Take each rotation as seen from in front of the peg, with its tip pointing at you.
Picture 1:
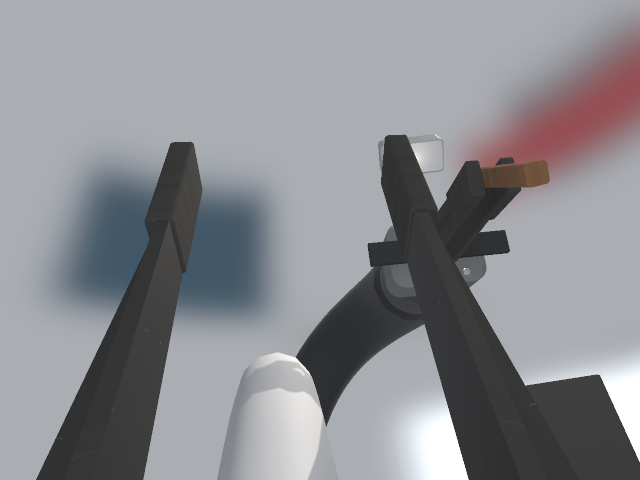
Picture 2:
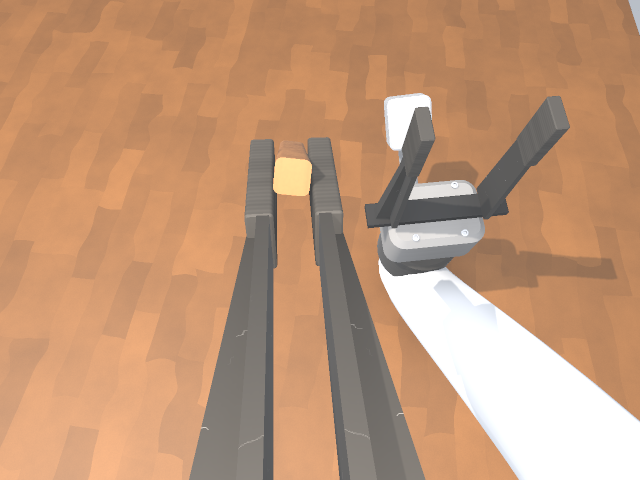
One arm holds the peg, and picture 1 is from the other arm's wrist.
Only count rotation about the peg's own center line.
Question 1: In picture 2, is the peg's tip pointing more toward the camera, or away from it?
Away

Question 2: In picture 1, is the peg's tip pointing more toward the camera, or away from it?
Toward

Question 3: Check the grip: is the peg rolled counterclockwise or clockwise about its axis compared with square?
Counterclockwise

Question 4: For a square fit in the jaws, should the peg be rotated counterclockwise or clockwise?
Clockwise
